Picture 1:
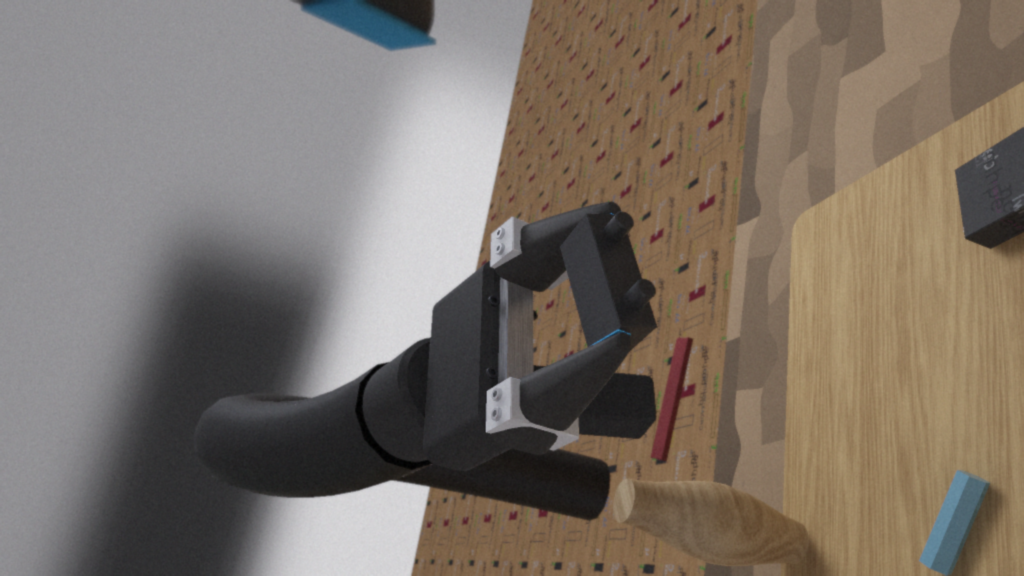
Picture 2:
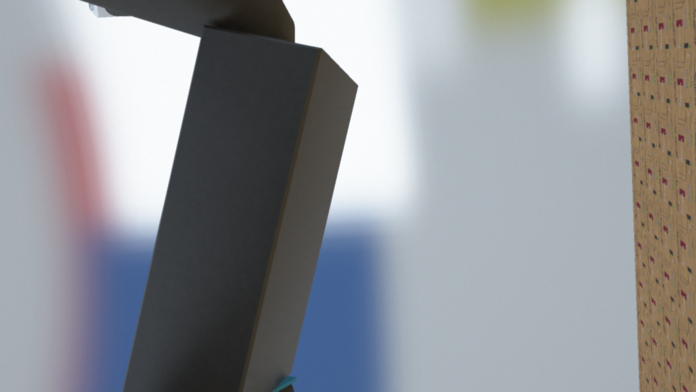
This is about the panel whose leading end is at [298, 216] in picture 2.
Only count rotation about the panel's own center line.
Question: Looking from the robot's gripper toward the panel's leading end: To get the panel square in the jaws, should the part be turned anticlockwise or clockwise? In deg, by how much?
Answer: anticlockwise, 14°

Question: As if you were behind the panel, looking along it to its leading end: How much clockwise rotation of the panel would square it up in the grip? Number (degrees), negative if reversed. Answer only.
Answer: -14
